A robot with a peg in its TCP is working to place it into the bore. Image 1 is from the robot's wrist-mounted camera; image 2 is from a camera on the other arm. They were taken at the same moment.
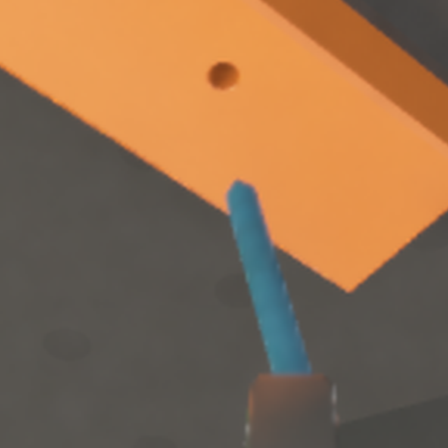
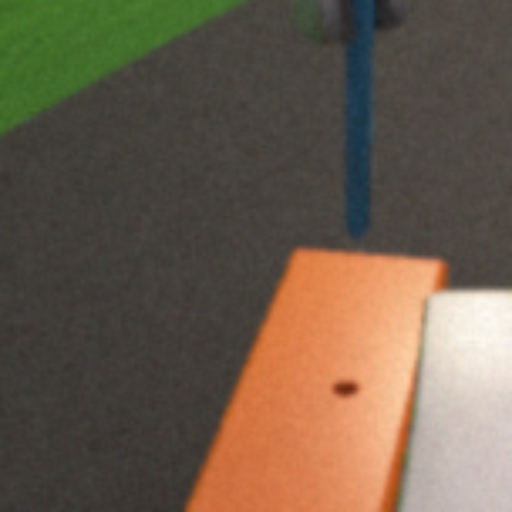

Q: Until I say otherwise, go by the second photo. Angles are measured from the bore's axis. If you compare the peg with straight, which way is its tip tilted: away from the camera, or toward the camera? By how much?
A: Away from the camera, 8 degrees
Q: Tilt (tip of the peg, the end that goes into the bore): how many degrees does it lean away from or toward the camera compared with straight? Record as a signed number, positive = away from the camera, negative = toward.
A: 8°
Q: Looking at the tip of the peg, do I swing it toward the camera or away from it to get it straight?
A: Toward
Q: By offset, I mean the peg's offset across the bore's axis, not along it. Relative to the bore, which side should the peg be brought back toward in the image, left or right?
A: Left
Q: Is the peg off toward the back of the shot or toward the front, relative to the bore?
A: Toward the back
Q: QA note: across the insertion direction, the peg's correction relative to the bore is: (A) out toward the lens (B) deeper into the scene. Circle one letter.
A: A
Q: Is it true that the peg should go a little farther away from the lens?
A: No
